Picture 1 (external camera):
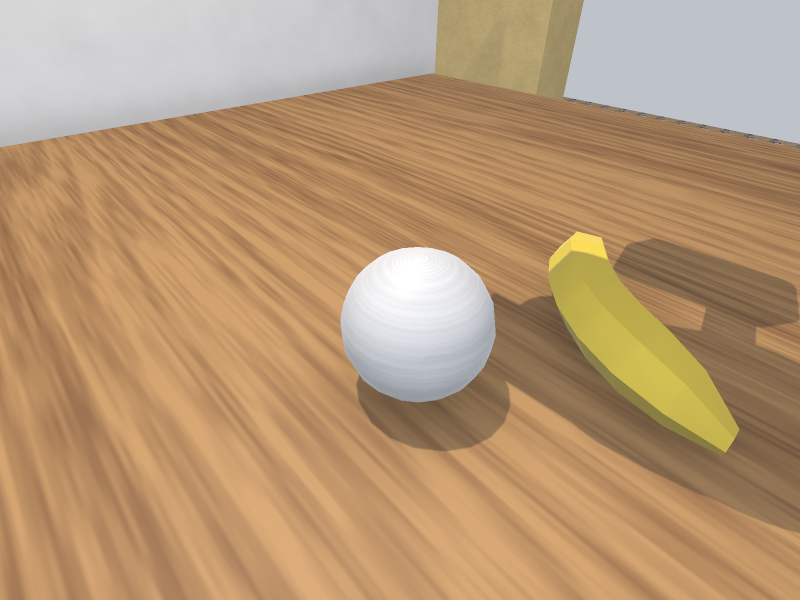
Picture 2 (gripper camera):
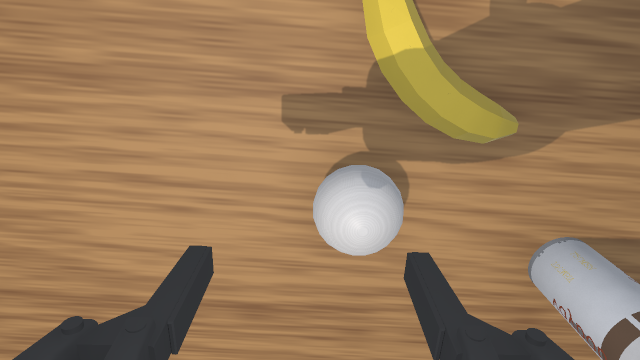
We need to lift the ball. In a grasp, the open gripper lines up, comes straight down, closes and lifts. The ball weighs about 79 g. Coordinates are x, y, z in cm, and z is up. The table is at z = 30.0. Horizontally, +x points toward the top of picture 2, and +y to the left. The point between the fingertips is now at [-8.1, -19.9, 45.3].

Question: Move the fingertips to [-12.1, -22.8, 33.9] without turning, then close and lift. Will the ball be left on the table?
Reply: No.

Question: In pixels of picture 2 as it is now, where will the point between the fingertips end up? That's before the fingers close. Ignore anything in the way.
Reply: [355, 218]
